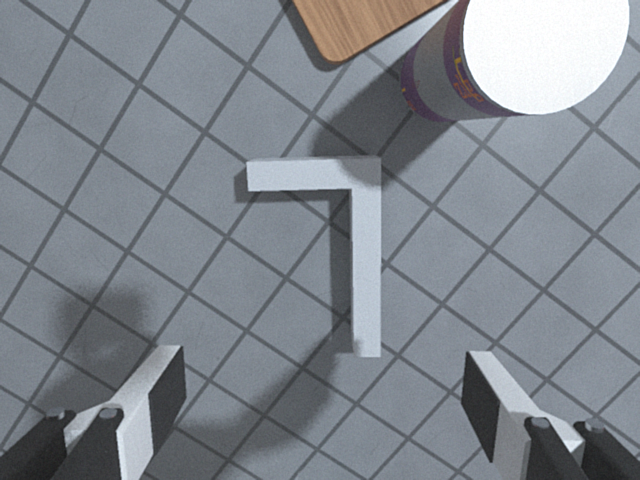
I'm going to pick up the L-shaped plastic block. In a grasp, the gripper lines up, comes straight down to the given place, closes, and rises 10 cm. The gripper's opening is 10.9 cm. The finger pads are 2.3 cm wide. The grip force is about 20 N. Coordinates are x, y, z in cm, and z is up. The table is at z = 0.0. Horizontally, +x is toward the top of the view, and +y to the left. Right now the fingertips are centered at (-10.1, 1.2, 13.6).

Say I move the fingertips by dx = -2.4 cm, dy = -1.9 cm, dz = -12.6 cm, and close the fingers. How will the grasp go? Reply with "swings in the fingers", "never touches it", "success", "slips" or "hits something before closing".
success

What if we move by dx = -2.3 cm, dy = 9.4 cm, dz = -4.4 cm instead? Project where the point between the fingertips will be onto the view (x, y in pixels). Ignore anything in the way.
(137, 368)

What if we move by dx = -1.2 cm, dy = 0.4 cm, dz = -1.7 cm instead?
(314, 378)
